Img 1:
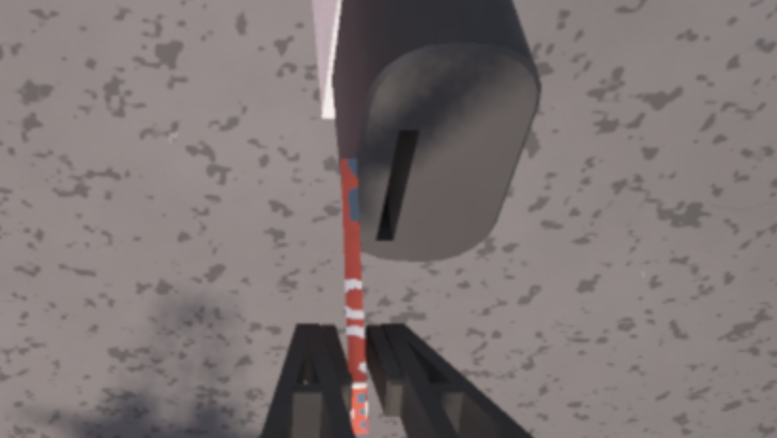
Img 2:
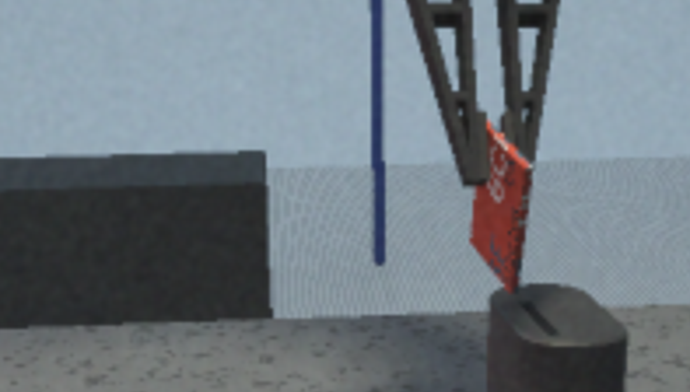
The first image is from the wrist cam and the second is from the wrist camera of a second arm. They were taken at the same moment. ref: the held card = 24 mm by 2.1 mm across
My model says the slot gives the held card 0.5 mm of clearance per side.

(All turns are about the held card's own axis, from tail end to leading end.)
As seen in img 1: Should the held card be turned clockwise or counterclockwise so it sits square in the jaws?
clockwise

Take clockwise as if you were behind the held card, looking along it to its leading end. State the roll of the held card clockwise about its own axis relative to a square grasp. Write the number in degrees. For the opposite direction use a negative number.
-10

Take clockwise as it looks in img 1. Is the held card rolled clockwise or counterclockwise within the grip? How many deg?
10° counterclockwise

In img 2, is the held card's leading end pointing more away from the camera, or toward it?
away

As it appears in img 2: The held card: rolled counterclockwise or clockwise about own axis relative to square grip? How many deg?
10° counterclockwise
